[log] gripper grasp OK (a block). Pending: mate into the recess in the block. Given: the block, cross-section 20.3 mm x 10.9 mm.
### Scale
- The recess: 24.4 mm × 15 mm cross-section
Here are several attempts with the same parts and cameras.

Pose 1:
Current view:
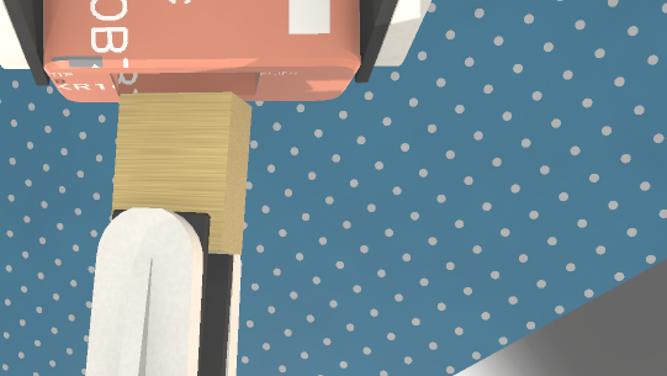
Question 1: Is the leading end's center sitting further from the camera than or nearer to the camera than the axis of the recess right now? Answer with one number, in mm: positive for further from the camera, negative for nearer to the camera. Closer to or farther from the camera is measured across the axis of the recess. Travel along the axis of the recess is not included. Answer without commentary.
+2.9
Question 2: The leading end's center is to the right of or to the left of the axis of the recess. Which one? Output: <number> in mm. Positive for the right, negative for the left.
+0.1
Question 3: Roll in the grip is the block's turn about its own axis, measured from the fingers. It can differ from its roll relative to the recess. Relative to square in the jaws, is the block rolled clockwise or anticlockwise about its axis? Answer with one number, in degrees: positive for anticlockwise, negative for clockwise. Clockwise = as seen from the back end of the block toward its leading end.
0
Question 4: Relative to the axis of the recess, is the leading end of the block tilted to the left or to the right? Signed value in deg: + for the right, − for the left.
+5
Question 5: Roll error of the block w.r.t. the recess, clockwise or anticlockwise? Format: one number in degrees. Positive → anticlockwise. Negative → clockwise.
+21
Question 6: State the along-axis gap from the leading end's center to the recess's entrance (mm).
1.8 mm

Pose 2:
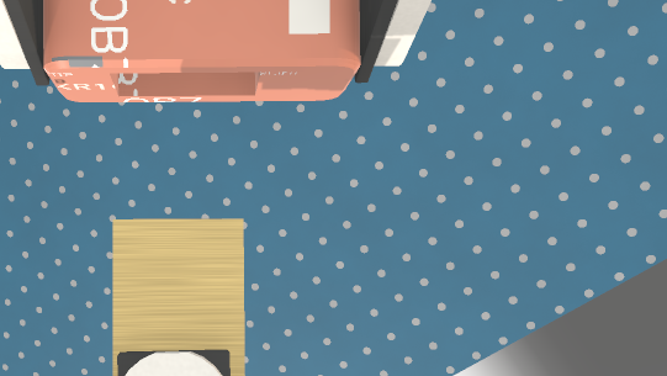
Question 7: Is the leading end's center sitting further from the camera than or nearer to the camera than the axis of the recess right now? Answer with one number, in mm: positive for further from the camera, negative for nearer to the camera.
-6.6
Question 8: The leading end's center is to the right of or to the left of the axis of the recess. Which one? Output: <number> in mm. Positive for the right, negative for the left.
-1.4
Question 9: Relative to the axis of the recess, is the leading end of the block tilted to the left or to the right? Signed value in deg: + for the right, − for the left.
0
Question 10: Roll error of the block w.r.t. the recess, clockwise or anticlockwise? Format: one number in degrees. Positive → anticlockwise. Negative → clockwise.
-1
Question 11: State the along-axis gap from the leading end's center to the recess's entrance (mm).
24.3 mm
